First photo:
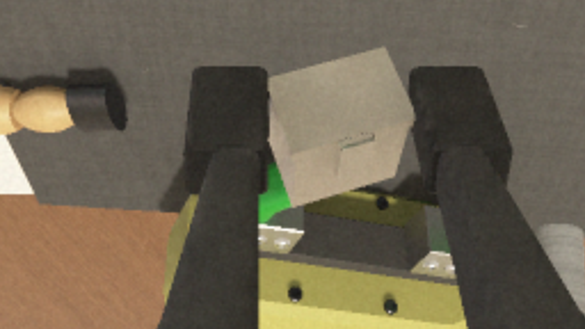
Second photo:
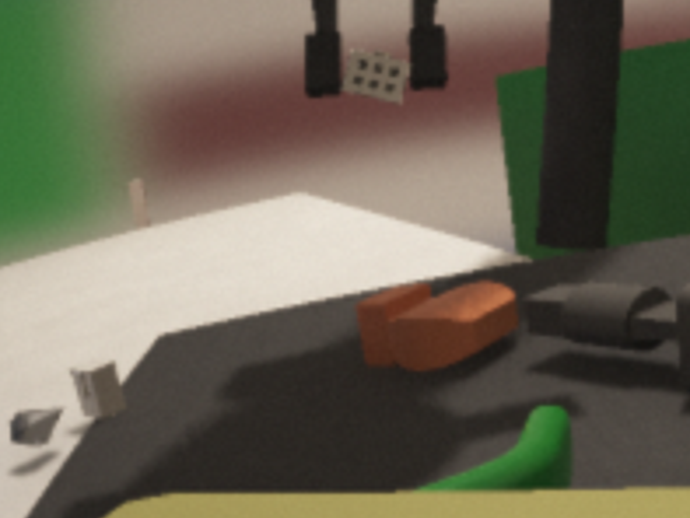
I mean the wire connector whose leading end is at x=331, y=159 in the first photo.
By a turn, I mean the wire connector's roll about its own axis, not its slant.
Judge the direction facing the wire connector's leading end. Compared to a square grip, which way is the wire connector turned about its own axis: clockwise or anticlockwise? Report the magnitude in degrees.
Clockwise, 17.3°
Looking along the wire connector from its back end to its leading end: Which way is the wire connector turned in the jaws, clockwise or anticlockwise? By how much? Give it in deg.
Anticlockwise, 17.3°
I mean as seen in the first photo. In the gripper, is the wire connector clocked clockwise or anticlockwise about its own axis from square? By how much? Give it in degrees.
Anticlockwise, 17.3°
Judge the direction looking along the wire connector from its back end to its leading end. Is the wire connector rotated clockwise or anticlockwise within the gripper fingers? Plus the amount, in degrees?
Anticlockwise, 17.3°
